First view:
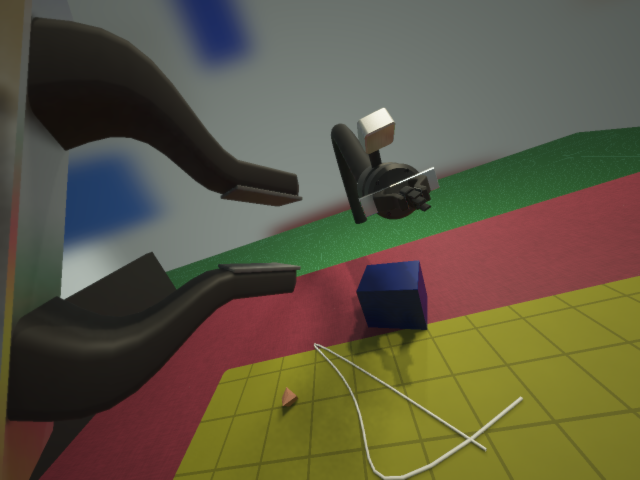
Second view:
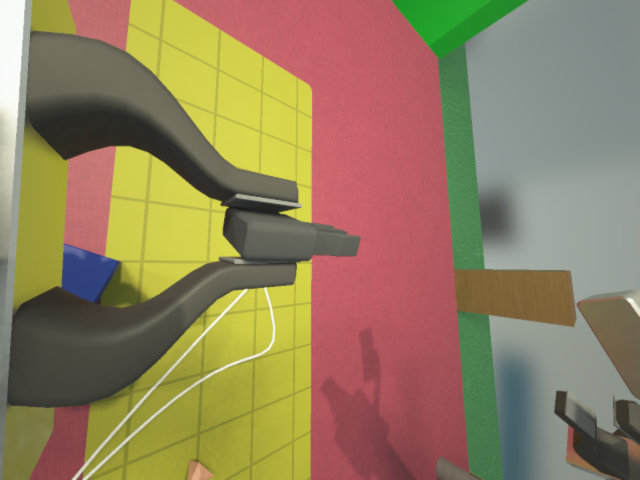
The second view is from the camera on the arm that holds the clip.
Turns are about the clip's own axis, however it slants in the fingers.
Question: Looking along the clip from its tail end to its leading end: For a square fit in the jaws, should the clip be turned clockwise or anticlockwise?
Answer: Anticlockwise

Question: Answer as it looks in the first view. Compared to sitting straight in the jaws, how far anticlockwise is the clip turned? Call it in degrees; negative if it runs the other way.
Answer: +18

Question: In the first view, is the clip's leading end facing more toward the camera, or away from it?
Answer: Toward
